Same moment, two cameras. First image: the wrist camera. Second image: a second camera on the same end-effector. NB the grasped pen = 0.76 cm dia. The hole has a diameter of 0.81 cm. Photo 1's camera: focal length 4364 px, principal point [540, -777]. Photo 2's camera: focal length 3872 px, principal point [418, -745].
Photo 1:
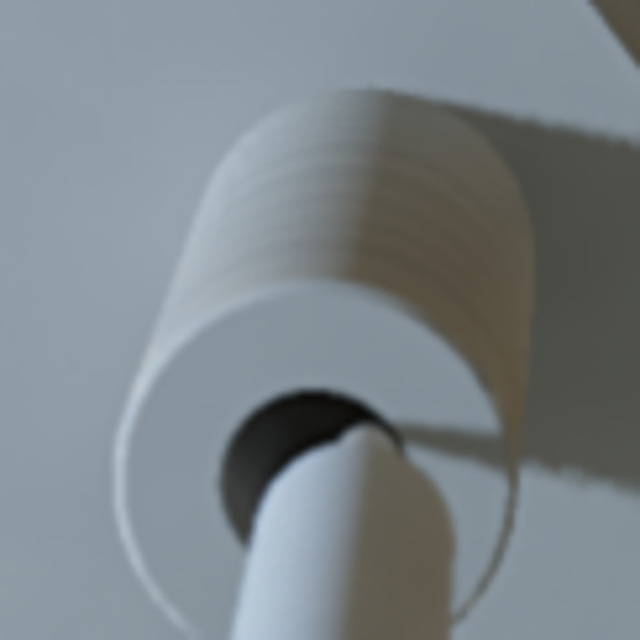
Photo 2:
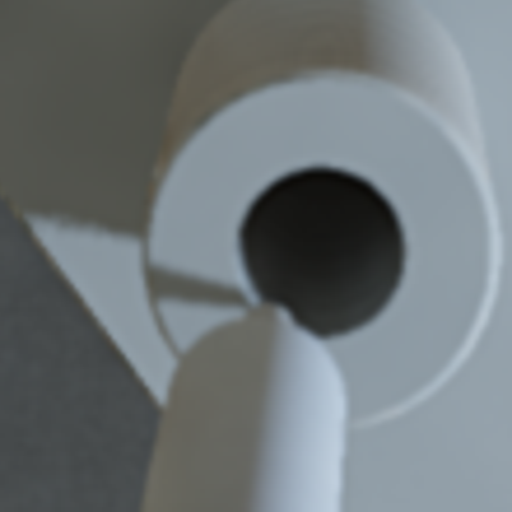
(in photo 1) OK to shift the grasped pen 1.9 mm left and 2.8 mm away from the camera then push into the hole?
No. Tilt the grasped pen's rear end 3° away from the camera, pivoting on its leading end. Then make that move, and slide it straight in.
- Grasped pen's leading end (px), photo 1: [372, 428]
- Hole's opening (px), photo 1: [315, 483]
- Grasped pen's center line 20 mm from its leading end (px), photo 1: [351, 576]
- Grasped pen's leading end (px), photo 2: [269, 304]
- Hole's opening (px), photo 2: [320, 252]
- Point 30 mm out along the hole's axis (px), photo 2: [316, 416]
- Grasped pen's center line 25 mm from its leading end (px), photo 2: [245, 472]
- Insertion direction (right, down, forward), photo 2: [-0.02, 0.04, 1.00]
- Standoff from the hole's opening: 0.2 mm
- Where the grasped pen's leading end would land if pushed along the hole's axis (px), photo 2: [269, 304]
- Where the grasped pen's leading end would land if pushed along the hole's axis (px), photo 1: [372, 427]
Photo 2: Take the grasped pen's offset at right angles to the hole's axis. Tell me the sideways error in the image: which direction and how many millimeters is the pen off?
Left, 2.4 mm
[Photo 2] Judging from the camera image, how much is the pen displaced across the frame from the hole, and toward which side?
2.4 mm toward the left
